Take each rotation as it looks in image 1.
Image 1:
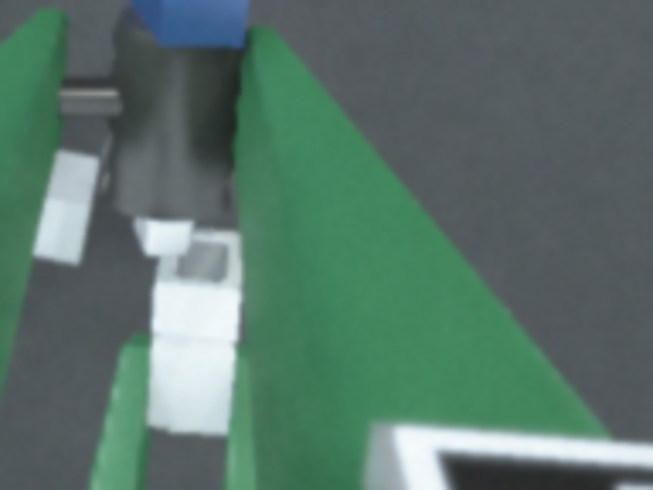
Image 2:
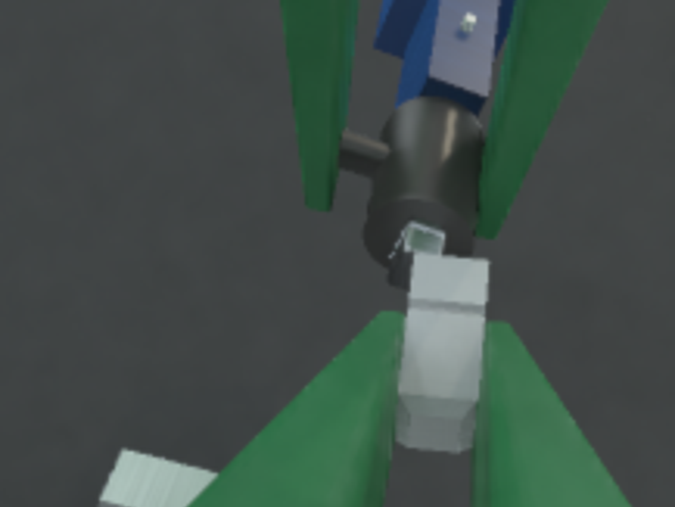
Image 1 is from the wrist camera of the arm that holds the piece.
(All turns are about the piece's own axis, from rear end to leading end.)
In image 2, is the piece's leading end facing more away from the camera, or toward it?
toward
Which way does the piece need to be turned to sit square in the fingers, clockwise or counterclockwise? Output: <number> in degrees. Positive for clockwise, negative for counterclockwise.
13
